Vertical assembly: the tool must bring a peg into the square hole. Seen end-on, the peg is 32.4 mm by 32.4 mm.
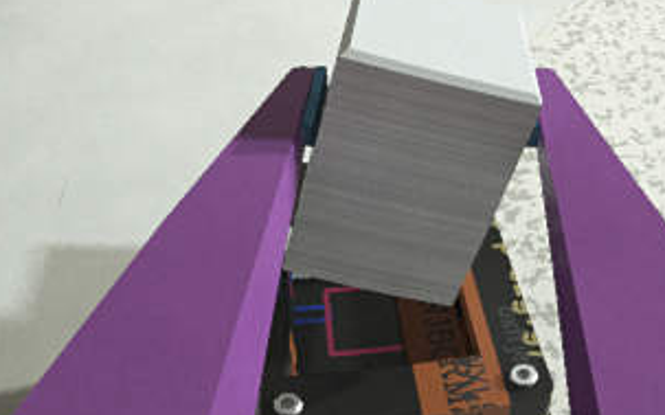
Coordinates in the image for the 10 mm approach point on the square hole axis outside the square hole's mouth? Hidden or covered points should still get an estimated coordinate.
(369, 268)
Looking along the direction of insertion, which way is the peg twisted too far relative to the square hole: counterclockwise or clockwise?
clockwise
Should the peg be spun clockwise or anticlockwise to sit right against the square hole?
anticlockwise
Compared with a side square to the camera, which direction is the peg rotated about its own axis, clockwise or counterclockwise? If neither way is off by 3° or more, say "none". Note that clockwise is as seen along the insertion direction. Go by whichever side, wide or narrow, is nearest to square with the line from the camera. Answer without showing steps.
counterclockwise
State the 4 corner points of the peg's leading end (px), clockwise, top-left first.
(310, 174), (442, 205), (443, 304), (288, 270)
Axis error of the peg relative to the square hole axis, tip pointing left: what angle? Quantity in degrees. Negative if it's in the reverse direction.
17
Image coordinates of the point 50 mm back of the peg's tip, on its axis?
(441, 34)
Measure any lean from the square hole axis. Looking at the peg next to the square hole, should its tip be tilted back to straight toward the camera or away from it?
Its tip should be tilted back away from the camera.
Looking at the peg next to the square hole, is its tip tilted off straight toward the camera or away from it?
Its tip is tilted off toward the camera.
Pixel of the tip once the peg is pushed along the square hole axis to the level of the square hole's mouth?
(377, 286)
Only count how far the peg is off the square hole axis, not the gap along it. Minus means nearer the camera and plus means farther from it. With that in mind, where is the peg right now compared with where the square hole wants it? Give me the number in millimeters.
+3 mm
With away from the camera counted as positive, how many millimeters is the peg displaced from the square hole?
3 mm
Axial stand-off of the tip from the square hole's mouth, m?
0.017 m
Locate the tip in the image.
(372, 236)
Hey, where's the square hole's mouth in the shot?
(372, 296)
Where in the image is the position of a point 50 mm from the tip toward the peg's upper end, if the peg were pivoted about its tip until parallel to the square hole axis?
(356, 34)
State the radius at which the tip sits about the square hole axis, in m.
0.003 m
